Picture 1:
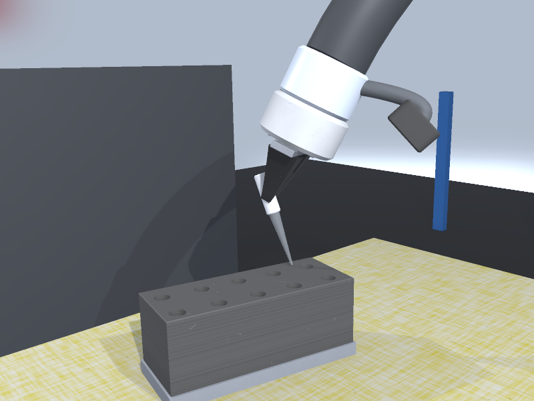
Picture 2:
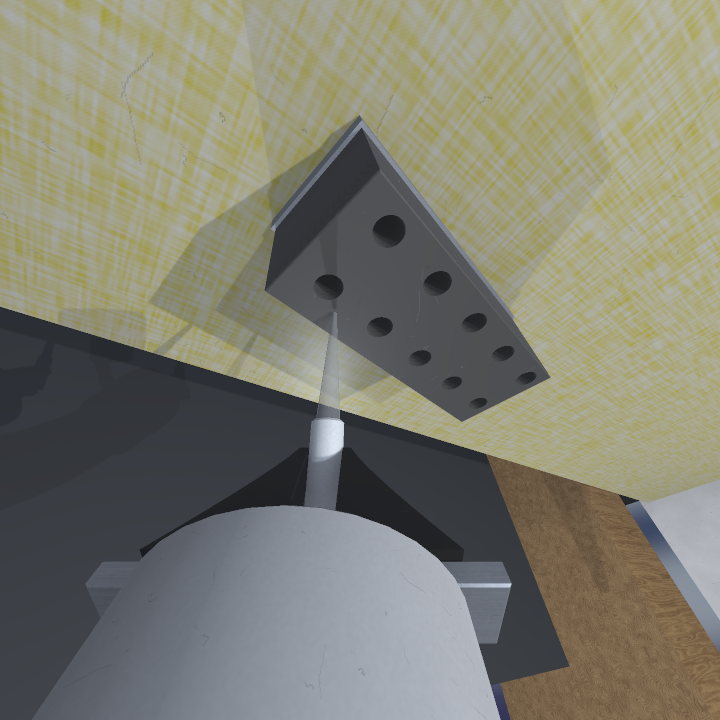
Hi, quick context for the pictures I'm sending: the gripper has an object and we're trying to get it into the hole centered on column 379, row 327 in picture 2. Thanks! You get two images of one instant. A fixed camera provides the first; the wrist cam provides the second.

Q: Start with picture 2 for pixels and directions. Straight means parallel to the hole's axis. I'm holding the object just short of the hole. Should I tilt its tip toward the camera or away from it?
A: Away from the camera.
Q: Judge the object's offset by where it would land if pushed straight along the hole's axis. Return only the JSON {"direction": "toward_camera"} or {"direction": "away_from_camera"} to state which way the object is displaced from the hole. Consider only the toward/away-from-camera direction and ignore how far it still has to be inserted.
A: {"direction": "toward_camera"}
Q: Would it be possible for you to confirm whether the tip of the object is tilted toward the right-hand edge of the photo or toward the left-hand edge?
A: It is tilted toward the right-hand edge.
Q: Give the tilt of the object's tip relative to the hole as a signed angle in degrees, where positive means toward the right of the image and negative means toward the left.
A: +9°
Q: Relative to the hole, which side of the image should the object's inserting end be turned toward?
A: Left
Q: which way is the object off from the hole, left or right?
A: left
